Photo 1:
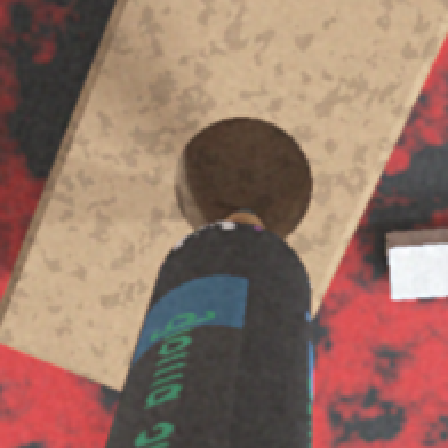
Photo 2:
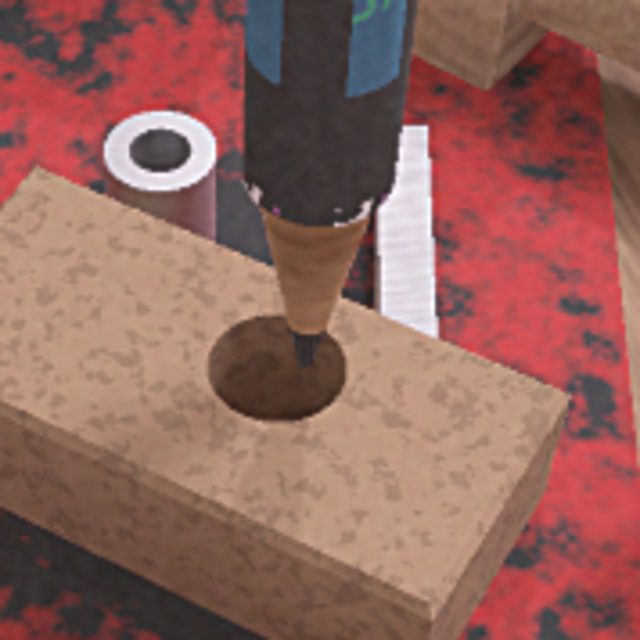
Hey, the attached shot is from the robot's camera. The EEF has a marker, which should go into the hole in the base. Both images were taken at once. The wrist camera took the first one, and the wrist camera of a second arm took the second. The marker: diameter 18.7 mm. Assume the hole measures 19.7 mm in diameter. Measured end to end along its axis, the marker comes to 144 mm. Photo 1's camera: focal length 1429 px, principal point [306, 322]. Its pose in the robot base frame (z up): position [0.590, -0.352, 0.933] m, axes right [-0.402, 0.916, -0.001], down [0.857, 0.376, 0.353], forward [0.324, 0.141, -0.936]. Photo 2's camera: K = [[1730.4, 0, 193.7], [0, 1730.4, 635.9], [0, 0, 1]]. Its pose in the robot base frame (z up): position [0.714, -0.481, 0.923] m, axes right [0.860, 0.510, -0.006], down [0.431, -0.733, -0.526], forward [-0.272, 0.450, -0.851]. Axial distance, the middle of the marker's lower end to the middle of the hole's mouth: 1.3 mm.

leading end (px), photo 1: [245, 213]
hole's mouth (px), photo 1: [243, 185]
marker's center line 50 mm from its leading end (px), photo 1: [226, 343]
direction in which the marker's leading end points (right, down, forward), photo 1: [0.00, -0.35, 0.94]
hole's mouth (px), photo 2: [277, 367]
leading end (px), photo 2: [305, 362]
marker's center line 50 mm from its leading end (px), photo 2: [326, 72]
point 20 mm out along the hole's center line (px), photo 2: [282, 266]
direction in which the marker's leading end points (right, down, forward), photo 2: [0.01, 0.53, 0.85]
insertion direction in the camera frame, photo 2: [0.01, 0.53, 0.85]
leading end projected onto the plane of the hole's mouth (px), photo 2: [304, 368]
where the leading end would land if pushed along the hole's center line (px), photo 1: [245, 211]
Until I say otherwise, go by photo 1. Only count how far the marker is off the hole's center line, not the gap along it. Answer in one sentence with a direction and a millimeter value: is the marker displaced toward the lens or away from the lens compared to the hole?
It is displaced 3.7 mm away from the lens.
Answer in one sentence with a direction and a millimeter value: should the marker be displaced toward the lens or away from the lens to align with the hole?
It should be displaced 3.7 mm toward the lens.
